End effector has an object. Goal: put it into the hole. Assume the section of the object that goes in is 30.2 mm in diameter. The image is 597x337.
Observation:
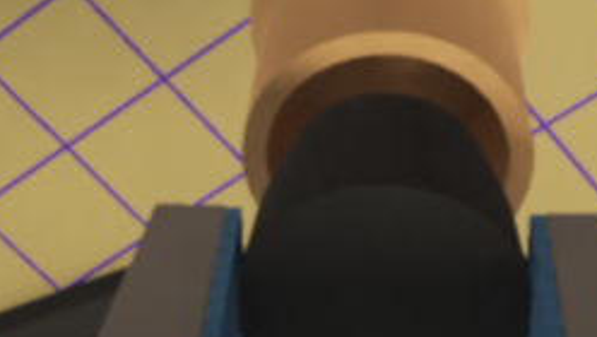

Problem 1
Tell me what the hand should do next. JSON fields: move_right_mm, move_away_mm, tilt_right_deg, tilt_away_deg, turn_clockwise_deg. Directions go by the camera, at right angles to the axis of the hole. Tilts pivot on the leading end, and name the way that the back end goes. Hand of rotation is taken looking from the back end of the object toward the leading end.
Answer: {"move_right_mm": 0.2, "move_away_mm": 0.1, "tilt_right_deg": 0, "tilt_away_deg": 0, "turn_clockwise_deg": 0}
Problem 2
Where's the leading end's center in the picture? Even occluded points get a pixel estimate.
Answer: [385, 178]
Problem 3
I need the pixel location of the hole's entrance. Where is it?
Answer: [387, 159]
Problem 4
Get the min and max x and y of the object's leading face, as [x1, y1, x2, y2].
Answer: [286, 92, 486, 259]
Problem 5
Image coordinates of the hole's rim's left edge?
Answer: [266, 157]
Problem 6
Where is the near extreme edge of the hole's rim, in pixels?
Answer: [388, 53]
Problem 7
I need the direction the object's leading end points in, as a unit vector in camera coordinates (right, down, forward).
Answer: [0.05, -0.42, 0.91]
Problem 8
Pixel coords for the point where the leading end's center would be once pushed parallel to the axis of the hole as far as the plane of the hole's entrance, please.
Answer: [386, 159]
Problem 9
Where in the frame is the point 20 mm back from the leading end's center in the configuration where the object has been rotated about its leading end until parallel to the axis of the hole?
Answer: [384, 286]
